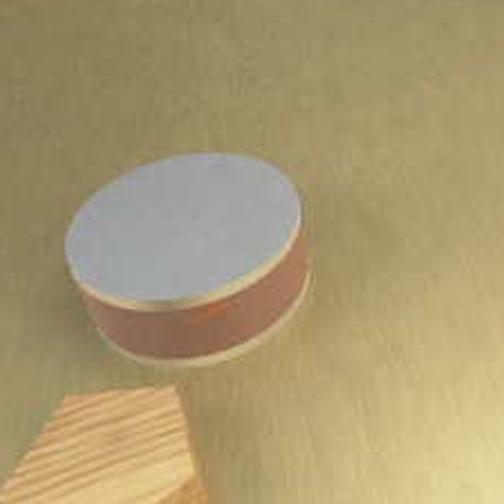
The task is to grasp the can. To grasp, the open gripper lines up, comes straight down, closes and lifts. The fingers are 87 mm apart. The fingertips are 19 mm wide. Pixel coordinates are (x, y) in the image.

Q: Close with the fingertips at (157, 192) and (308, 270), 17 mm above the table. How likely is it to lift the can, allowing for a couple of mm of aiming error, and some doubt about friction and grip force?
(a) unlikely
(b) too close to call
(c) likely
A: c
